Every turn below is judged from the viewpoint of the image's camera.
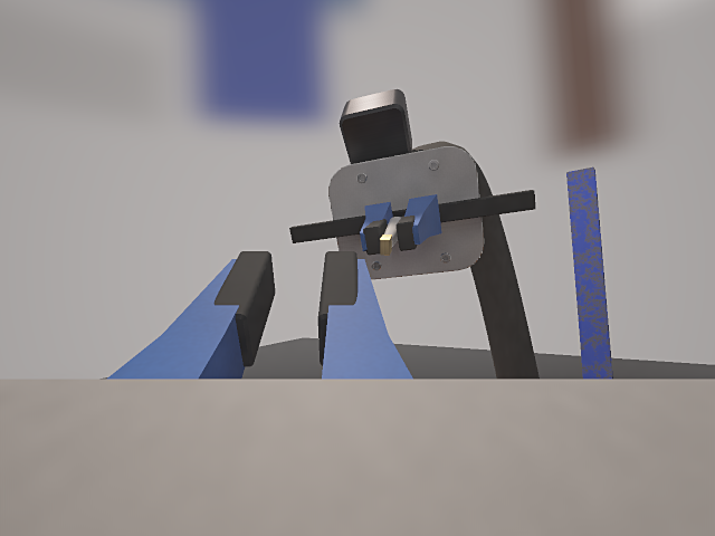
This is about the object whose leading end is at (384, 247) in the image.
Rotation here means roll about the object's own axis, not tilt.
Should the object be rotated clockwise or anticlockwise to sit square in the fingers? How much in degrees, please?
9° anticlockwise

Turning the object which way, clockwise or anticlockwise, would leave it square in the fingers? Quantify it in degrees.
9° anticlockwise
